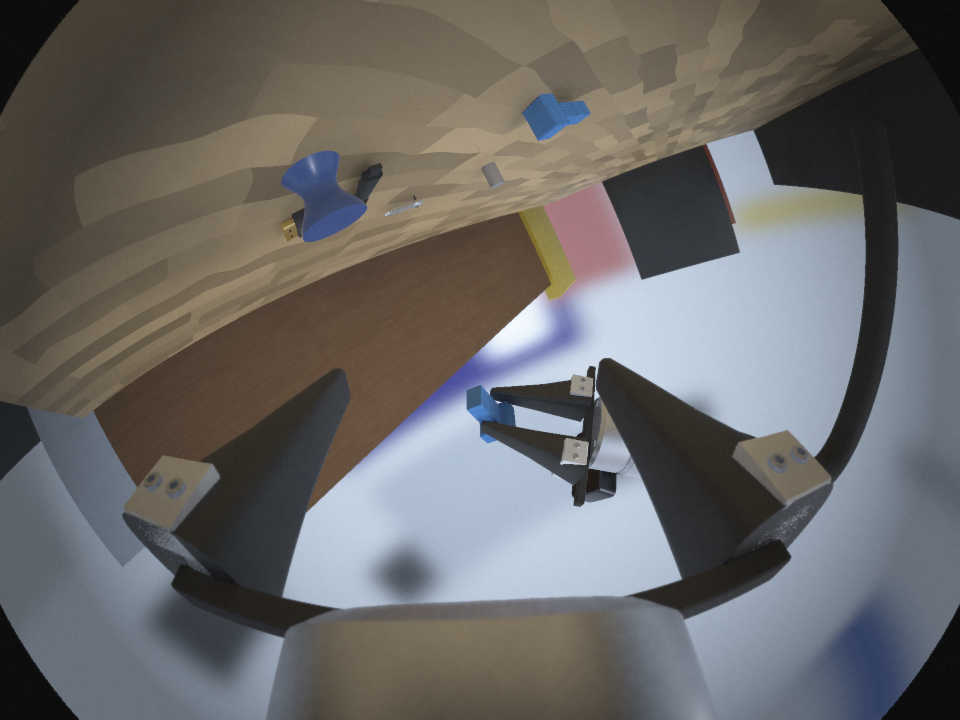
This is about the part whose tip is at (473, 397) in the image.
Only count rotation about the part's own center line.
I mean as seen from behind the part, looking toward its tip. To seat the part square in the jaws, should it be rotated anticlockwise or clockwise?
anticlockwise
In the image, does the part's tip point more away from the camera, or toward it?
toward
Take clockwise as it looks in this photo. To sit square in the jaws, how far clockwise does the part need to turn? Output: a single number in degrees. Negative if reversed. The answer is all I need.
17
